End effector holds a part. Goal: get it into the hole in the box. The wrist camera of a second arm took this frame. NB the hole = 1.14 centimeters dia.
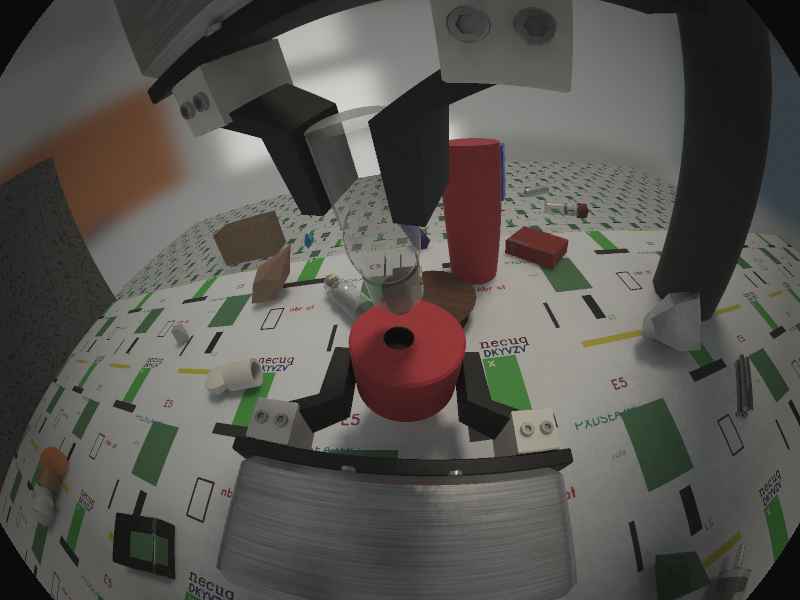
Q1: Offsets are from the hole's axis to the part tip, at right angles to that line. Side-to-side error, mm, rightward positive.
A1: 0.6 mm
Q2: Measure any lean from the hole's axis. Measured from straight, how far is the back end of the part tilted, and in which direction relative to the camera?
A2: 13°, toward the camera
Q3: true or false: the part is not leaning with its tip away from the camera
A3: false
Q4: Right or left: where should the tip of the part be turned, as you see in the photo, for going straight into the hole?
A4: left
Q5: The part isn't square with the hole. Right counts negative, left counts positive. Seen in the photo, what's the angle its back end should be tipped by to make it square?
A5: -10°
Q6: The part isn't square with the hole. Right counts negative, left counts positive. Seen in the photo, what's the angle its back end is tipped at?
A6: 10°
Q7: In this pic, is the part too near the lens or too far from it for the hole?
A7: Too far
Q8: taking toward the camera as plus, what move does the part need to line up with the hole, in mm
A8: +4.9 mm
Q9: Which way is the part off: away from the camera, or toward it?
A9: away
